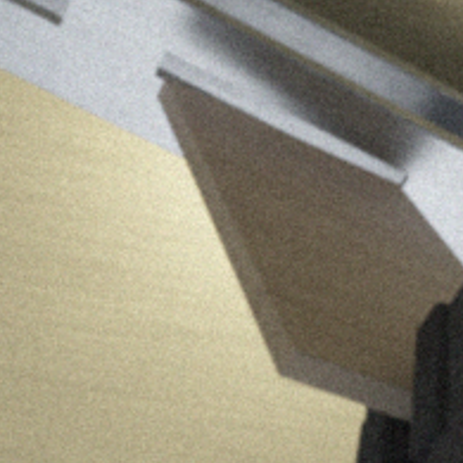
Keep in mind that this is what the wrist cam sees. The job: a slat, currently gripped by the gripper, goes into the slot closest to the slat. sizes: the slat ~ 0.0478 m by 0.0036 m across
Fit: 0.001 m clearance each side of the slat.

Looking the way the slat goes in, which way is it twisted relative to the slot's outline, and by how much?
Clockwise, 2°

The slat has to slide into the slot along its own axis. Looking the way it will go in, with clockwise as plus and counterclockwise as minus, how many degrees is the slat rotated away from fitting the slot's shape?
+2°

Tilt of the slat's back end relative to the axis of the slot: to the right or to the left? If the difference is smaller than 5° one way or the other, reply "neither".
Right

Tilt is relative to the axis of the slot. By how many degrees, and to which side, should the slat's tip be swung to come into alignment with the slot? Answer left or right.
17 degrees, right

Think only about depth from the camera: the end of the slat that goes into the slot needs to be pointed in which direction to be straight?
Toward the camera

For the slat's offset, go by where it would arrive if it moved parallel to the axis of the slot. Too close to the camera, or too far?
Too close.

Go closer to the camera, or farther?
Farther.

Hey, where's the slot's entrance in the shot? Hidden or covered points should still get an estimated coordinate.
x=285, y=127

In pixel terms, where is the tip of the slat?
x=283, y=141

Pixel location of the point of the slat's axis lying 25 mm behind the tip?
x=316, y=192

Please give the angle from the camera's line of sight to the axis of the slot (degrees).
25

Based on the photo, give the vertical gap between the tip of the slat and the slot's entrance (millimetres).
7.7

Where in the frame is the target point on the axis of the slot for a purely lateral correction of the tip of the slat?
x=280, y=145

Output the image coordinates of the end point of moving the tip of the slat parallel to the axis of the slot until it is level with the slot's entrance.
x=288, y=123

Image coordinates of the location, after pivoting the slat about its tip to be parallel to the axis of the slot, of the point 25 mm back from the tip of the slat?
x=265, y=206
